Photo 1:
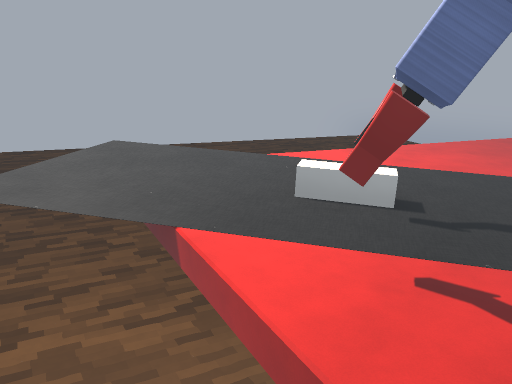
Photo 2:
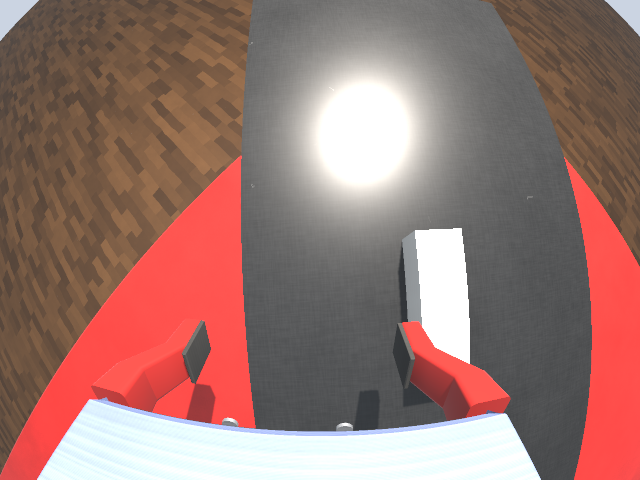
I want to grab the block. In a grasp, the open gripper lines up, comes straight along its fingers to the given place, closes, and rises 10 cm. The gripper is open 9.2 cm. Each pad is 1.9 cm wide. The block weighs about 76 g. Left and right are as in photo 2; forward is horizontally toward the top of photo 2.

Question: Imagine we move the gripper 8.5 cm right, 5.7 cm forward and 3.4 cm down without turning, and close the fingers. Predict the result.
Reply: It's held firmly, and lifts cleanly.

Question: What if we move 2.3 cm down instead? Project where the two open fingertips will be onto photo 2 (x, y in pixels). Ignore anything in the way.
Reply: (222, 330) and (384, 332)

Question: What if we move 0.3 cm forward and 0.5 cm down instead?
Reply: (211, 328) and (392, 330)

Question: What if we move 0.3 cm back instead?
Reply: (208, 340) and (394, 343)

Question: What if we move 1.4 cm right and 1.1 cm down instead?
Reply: (240, 334) and (414, 333)

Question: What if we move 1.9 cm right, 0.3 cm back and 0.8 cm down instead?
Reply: (247, 341) and (425, 339)

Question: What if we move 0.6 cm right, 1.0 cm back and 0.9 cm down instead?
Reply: (225, 352) and (401, 353)
